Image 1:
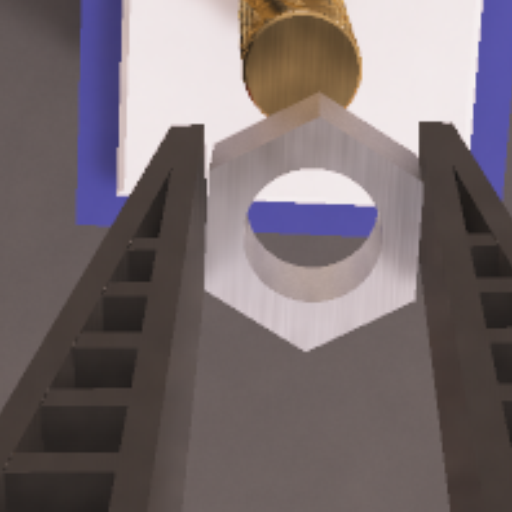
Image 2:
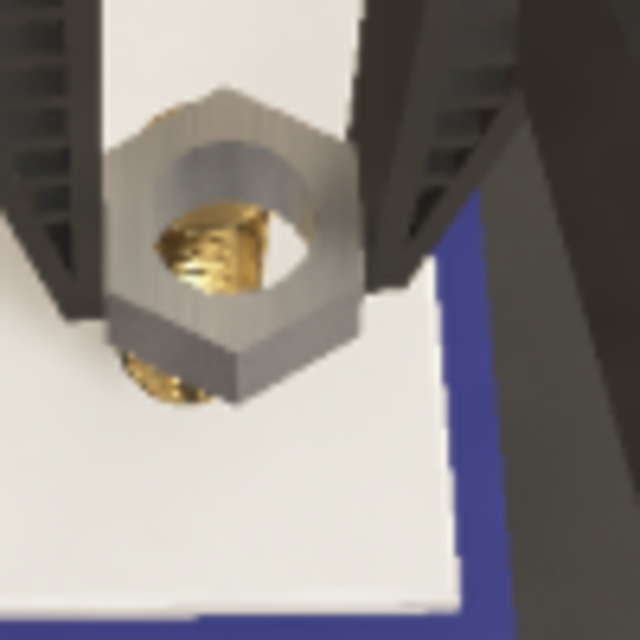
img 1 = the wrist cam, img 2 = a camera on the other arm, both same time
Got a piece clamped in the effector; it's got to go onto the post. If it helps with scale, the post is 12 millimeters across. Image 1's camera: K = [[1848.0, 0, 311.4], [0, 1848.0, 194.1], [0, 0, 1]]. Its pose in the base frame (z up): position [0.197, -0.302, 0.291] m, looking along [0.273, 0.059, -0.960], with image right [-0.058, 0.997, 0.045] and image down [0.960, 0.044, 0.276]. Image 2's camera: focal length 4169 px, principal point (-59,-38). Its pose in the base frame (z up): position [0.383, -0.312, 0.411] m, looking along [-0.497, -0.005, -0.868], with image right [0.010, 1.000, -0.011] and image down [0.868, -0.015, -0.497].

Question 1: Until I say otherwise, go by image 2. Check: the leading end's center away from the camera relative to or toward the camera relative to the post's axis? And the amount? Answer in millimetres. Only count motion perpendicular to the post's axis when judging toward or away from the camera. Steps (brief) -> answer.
Image 2: leading end at (229,275), post at (202,164)
Image 1: leading end at (312,204), post at (302,70)
Let g be the gap along the axis, d the offset away from image 2's camera, and s the offset to the right in image 2
s ≈ 3.0 mm
In image 2 it looks -8.2 mm out along the axis: 0.46 g + 0.89 d - 0.01 s = -8.2
In image 1 it looks 12.7 mm out along the axis: 0.21 g - 0.91 d + 0.36 s = 12.7
Solving: g = 4.8 mm, d = -11.7 mm
Answer: toward, 11.7 mm
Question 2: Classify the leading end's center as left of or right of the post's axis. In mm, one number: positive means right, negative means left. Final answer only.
3.0
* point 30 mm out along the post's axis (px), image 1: (317,150)
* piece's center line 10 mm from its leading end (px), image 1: (312,235)
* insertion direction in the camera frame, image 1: [-0.04, -0.28, 0.96]
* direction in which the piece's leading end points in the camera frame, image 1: [0.00, -0.27, 0.96]
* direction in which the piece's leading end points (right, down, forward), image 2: [0.05, 0.50, 0.87]
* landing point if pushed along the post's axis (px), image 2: (226,302)
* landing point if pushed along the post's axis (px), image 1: (310,191)
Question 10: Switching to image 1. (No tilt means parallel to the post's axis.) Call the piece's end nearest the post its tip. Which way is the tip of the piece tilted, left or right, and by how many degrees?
Right, 2 degrees
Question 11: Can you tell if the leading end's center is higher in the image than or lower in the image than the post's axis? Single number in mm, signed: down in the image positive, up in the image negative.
12.0
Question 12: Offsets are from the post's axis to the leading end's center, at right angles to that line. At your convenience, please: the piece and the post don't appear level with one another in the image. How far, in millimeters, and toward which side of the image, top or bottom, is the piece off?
Toward the bottom, 12.0 mm
